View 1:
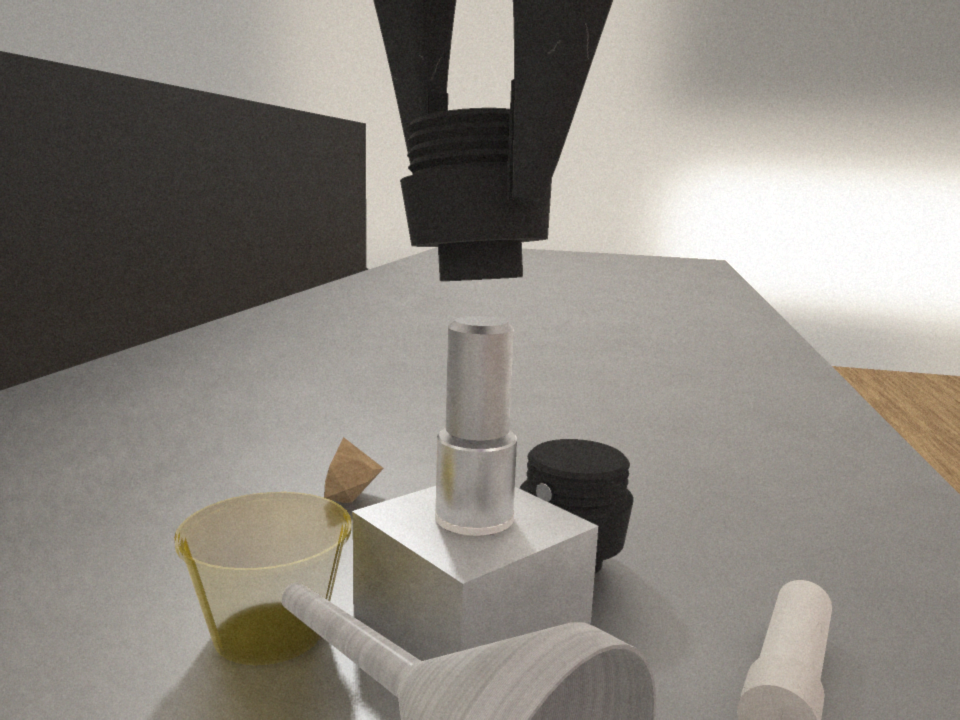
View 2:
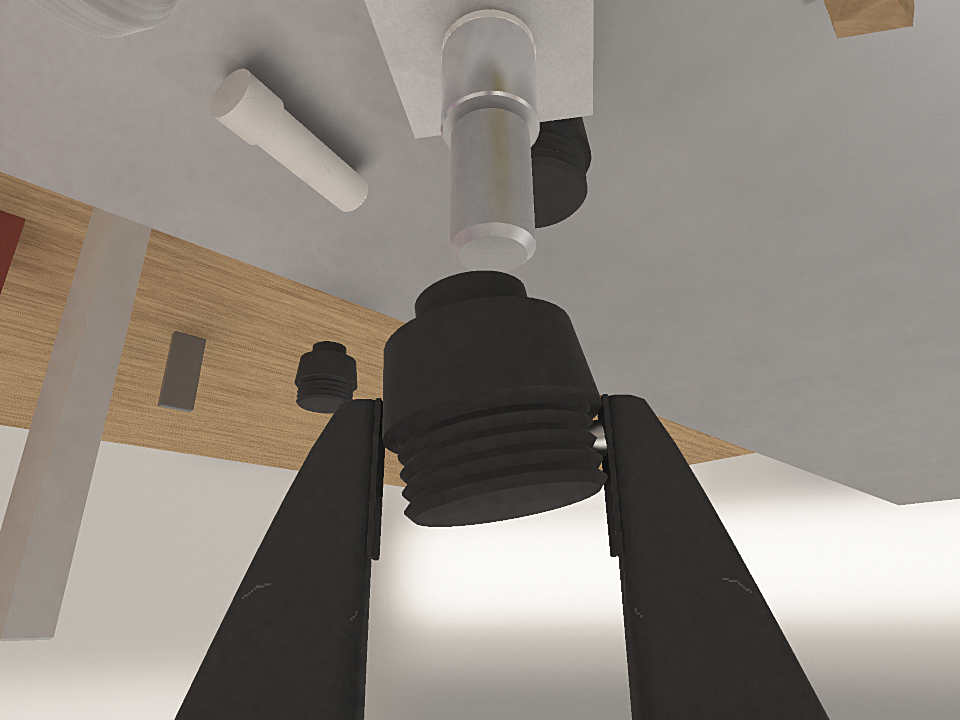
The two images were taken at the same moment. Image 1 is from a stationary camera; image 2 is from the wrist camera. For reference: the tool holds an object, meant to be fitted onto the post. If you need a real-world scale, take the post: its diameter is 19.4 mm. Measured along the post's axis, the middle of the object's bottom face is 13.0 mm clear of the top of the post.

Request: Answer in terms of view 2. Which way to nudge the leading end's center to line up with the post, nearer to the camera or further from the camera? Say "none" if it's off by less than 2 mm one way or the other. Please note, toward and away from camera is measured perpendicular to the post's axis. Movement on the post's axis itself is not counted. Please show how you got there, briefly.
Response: View 2: leading end at (470, 300), post at (492, 255)
View 1: leading end at (481, 279), post at (481, 320)
Let g be the gap along the axis, d the offset away from view 2's camera, and s the offset to the right in view 2
s ≈ -5.0 mm
In view 2 it looks 9.0 mm out along the axis: 0.84 g + 0.54 d + 0.01 s = 9.0
In view 1 it looks -0.3 mm across the axis (right is positive): 0.84 d - 0.54 s = -0.3
Solving: g = 13.1 mm, d = -3.6 mm
Answer: Further
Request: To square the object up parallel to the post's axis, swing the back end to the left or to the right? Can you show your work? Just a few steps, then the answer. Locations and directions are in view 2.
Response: Leading end at (470, 300)
30 mm back along its center line: (495, 437)
If it were straight, that would be at (471, 439)
The difference has a component of 24.3 px to the right
At about 5.26 px/mm, that's 24.3 / 5.26 = 4.6 mm
Its back end leans asin(4.6 / 30) = 9° that way, so its leading end points to the left
Answer: Left
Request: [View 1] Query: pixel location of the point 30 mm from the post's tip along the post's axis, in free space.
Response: (484, 216)
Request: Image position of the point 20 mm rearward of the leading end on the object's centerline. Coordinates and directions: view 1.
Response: (477, 207)
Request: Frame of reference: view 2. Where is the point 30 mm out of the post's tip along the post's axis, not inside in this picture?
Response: (495, 381)
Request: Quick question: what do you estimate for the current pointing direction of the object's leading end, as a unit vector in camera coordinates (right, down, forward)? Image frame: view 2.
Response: [-0.16, -0.91, 0.39]
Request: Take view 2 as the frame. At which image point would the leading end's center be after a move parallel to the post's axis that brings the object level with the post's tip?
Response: (470, 247)
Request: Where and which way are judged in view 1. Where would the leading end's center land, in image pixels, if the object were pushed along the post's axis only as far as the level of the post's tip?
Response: (480, 324)
